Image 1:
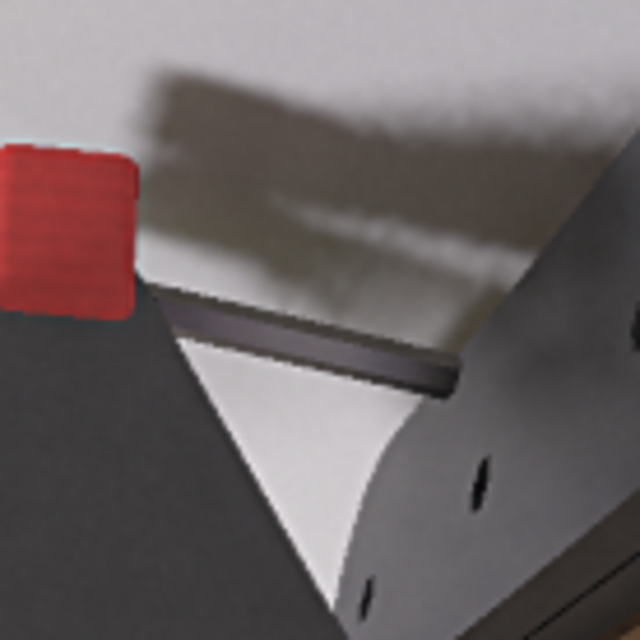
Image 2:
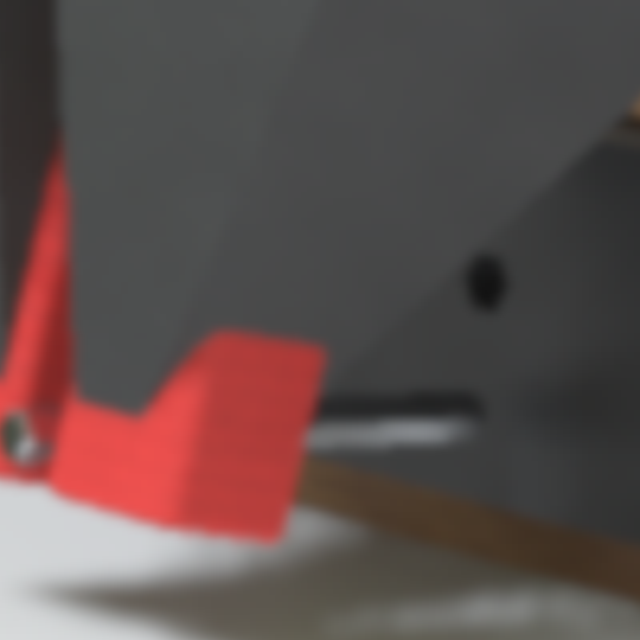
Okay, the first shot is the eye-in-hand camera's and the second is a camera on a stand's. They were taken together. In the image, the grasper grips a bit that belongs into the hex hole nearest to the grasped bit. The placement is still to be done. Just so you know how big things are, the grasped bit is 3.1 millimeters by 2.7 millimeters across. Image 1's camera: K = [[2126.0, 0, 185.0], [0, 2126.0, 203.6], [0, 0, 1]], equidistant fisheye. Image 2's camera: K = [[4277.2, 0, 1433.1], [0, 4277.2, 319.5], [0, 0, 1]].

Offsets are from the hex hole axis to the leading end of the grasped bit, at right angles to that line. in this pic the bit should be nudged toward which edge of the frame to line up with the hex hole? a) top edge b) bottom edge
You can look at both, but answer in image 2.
a
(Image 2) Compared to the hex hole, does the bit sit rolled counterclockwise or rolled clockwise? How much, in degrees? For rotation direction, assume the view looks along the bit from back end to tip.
Can't tell exactly from this view: somewhere between 18.0 degrees clockwise and 20.0 degrees counterclockwise. A closer look or another angle would help.
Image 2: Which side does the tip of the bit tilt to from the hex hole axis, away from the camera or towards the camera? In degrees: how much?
away, 0.1 degrees
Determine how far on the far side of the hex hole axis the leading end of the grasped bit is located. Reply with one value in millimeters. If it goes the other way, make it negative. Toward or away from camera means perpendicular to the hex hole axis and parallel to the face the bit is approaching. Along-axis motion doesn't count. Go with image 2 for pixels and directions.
-1
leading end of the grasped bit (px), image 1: (454, 378)
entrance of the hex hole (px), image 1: (480, 485)
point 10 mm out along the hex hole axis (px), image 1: (326, 449)
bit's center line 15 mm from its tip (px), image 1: (228, 325)
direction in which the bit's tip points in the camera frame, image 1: [0.97, 0.24, 0.08]
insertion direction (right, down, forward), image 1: [0.97, 0.24, 0.08]
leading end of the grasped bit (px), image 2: (471, 413)
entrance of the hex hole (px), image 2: (486, 282)
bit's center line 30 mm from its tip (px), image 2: (53, 434)
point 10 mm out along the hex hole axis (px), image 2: (357, 285)
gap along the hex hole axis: 2 mm
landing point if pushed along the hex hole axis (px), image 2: (497, 412)
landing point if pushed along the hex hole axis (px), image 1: (485, 386)
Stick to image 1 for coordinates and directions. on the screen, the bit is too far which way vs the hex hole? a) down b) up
b
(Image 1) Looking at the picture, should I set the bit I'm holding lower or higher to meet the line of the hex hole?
lower
